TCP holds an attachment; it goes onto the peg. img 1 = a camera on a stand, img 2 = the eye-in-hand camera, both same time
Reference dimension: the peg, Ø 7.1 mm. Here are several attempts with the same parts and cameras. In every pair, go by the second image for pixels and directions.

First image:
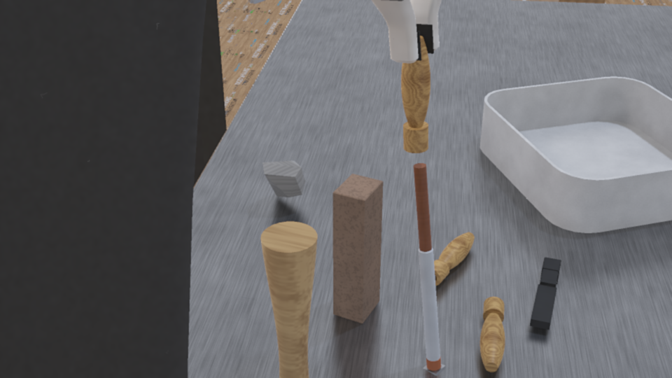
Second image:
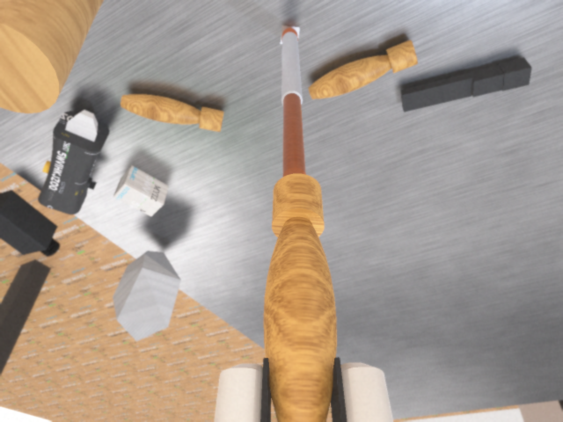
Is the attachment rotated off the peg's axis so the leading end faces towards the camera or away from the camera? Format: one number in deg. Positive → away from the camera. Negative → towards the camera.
-5

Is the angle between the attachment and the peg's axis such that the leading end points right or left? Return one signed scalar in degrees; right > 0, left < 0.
1

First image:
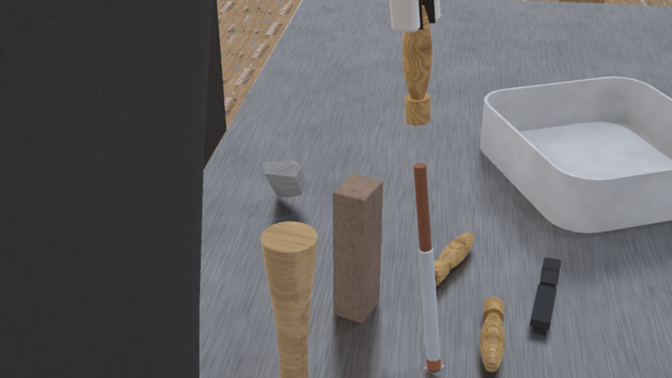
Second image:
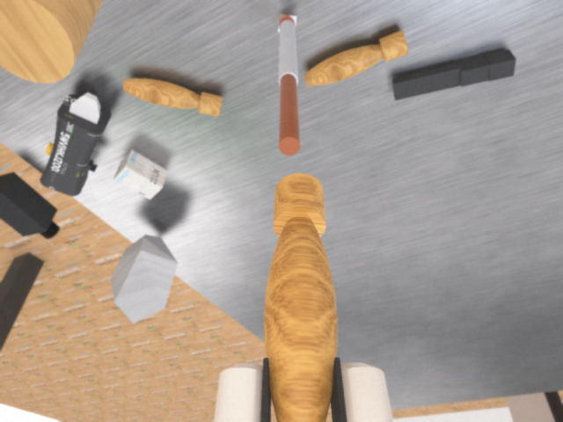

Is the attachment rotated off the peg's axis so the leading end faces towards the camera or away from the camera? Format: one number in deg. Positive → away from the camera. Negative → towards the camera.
-5

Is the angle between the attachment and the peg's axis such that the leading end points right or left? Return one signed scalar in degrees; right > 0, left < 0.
1

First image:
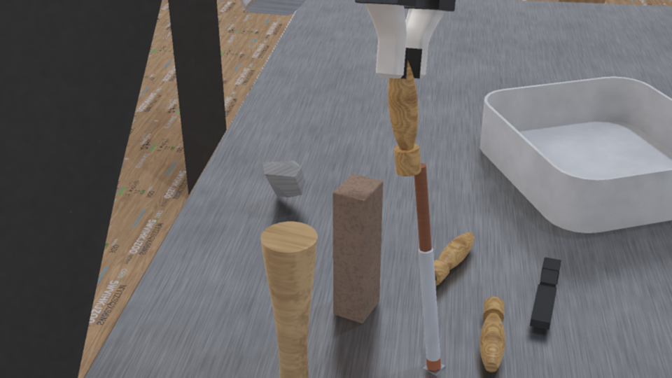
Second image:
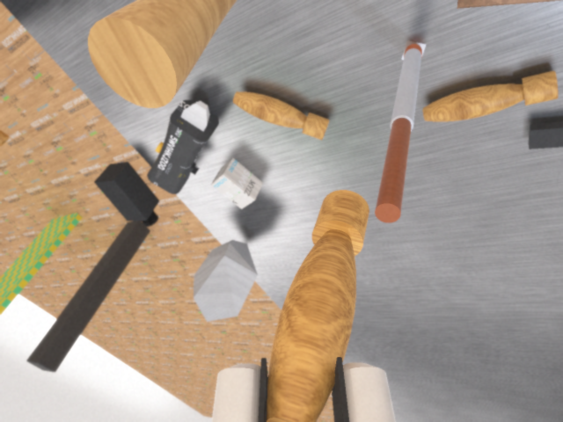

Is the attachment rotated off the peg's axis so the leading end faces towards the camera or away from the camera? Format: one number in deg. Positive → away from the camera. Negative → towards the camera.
1

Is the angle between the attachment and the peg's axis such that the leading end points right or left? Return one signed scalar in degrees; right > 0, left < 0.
-1

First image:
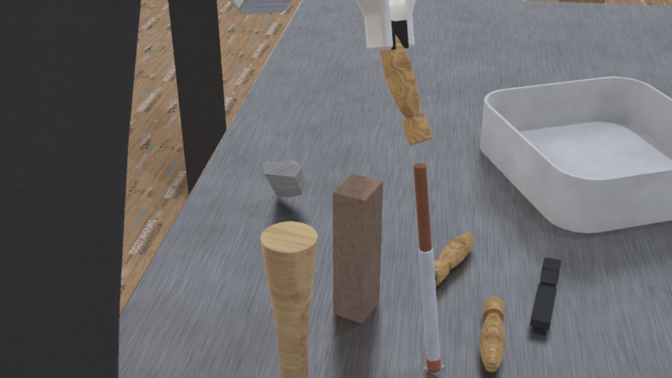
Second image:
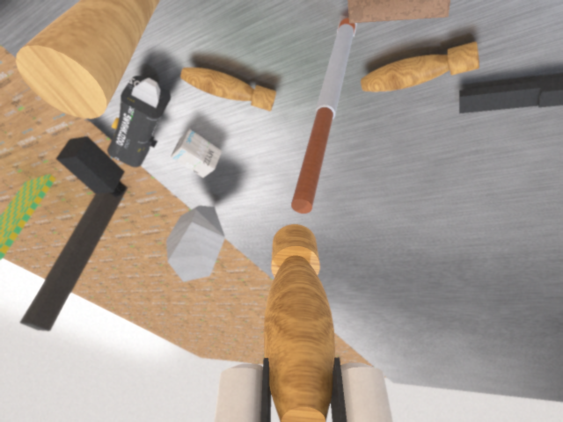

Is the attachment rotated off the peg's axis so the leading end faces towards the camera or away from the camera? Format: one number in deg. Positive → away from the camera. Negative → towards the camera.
26

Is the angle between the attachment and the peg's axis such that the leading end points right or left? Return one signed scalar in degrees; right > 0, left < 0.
-8
